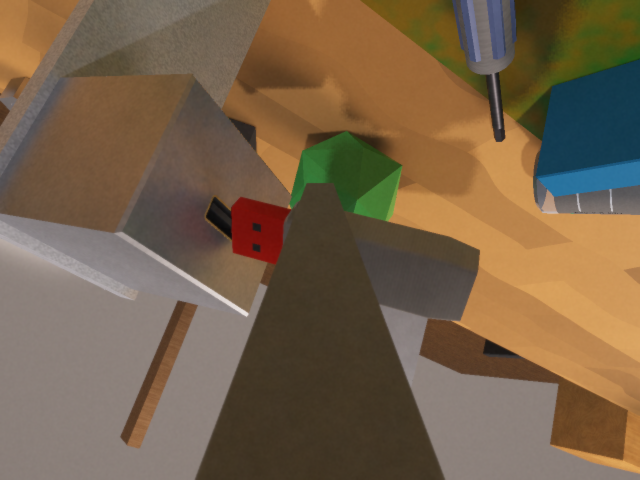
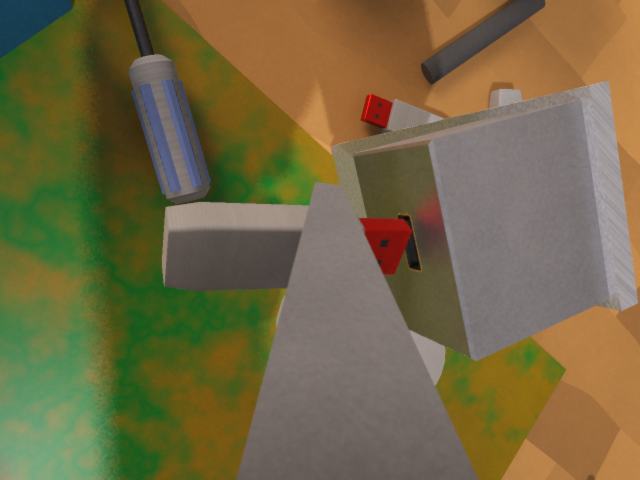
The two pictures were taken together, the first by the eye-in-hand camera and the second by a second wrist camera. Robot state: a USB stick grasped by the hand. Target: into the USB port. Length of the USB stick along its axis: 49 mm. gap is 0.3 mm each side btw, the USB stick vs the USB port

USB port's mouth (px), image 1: [225, 220]
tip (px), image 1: [235, 225]
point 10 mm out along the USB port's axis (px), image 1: [264, 225]
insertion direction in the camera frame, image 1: [-0.88, -0.13, 0.45]
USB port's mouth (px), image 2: [409, 242]
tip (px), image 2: [399, 247]
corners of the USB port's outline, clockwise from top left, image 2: [397, 214], [409, 215], [421, 271], [409, 268]
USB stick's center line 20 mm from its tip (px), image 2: [313, 247]
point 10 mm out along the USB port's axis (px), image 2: [370, 256]
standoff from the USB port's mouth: 3.0 mm
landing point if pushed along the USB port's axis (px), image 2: [411, 243]
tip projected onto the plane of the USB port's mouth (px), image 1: [224, 223]
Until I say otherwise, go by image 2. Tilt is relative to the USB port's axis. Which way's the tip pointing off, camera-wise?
Away from the camera.
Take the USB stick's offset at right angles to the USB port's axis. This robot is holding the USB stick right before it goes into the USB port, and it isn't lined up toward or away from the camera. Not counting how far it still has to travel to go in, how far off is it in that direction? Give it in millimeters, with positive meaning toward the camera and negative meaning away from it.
+0.7 mm
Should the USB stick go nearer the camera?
No
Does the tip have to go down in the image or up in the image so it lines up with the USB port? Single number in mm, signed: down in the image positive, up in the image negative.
-0.2
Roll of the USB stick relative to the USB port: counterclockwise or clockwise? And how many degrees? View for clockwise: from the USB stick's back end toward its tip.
32 degrees clockwise
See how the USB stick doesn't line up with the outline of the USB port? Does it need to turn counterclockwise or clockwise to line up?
counterclockwise
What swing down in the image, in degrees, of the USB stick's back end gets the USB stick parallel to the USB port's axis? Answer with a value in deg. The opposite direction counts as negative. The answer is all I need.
16
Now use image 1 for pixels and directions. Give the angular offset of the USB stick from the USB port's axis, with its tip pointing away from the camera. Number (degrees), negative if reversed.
-16
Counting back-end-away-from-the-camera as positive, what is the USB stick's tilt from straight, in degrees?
16 degrees
